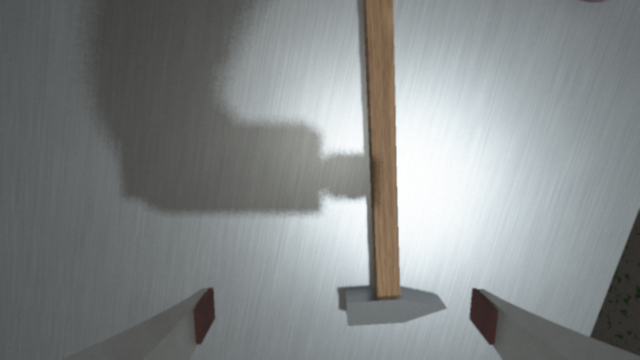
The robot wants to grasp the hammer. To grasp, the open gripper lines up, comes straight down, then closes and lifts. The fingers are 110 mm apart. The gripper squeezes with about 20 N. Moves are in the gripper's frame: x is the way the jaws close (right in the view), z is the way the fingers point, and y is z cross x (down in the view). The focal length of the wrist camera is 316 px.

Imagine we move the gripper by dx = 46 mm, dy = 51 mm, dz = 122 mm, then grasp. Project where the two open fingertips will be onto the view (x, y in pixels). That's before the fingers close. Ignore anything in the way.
[320, 278] and [451, 279]

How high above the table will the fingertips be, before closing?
6 mm

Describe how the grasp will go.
It's held firmly, and lifts cleanly.

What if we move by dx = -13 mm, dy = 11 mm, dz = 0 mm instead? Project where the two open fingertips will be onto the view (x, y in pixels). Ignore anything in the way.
[187, 324] and [439, 325]

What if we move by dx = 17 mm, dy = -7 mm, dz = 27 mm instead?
[265, 261] and [480, 261]

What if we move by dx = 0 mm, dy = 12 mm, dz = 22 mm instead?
[230, 301] and [447, 302]

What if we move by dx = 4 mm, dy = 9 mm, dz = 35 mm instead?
[244, 283] and [446, 283]

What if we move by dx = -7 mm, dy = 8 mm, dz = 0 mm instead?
[199, 318] and [451, 319]

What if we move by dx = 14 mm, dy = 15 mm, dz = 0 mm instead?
[247, 334] and [498, 334]

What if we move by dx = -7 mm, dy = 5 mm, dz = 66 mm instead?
[238, 253] and [410, 253]

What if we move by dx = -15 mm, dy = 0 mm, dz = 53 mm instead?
[218, 253] and [402, 253]
